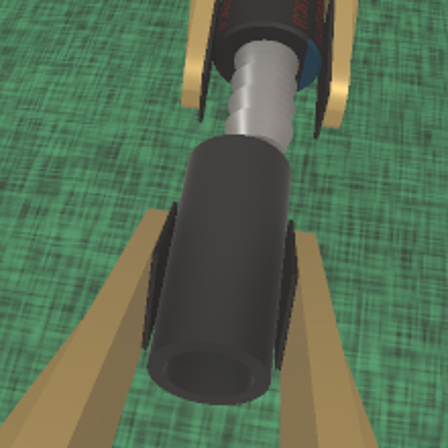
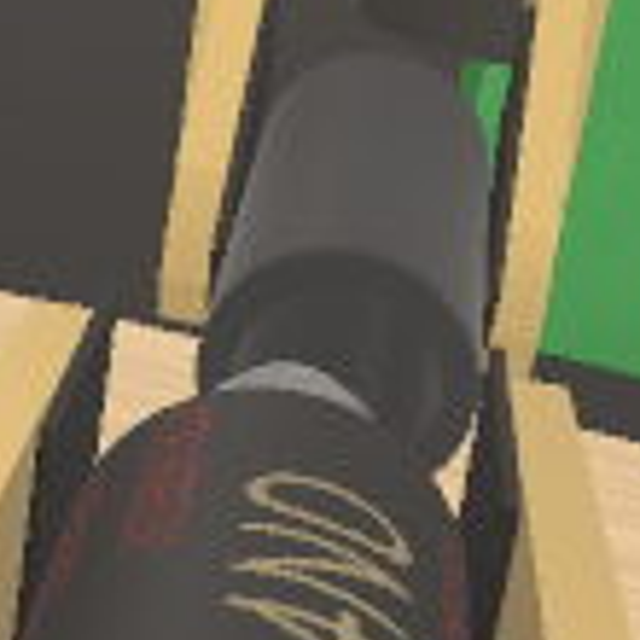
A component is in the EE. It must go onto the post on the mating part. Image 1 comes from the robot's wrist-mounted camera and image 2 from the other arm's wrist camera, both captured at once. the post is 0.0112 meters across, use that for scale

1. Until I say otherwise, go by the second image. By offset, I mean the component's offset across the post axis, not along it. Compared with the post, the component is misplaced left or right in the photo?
Right
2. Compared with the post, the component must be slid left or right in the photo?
Left
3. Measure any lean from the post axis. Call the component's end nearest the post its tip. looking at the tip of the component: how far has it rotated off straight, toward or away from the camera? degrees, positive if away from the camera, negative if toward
+8°
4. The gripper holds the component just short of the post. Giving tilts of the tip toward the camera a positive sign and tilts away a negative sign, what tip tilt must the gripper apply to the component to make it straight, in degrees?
+8°
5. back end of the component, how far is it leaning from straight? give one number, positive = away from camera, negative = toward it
-8°
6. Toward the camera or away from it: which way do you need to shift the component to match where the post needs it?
Away
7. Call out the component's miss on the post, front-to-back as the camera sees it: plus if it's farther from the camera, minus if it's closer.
-2.0 mm
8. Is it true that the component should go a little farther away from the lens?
Yes
